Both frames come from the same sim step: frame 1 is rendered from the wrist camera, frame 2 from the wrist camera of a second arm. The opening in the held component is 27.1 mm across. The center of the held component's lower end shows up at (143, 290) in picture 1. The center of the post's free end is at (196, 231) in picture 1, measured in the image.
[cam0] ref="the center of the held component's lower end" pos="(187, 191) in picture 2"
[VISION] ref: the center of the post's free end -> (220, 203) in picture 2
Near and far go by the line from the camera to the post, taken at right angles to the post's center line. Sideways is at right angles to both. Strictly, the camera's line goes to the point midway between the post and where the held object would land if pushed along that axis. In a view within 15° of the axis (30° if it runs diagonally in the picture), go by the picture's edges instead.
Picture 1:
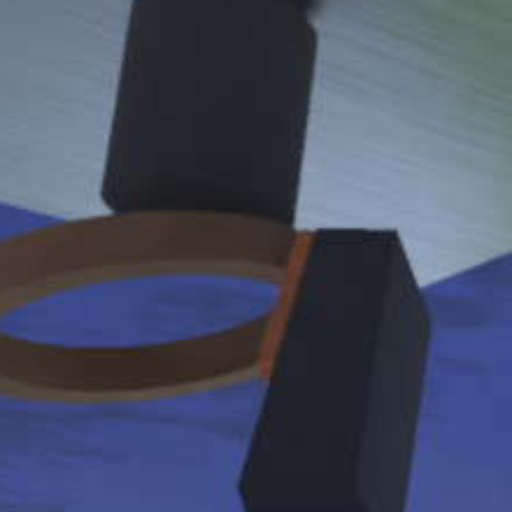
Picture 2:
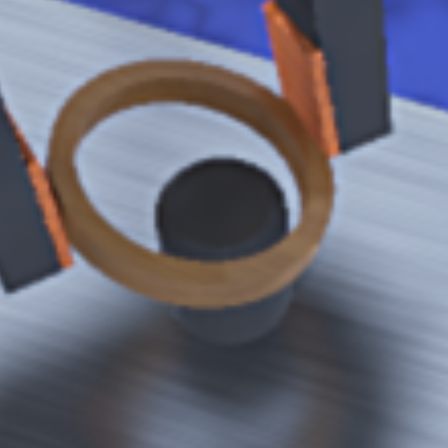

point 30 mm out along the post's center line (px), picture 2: (204, 47)
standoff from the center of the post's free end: 6 mm
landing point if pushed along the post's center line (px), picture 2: (190, 217)
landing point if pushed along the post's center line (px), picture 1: (152, 231)

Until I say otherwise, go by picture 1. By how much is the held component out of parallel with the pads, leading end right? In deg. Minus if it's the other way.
-16.3

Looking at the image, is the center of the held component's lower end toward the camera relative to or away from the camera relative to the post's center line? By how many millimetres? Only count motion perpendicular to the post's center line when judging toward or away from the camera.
away, 2 mm

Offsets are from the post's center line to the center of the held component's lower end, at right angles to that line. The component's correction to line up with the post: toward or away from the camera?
Toward

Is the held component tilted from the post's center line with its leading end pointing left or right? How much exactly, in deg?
left, 14.6°

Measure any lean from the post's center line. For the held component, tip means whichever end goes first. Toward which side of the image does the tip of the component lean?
Left

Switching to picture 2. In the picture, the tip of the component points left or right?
left

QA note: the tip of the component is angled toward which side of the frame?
Left
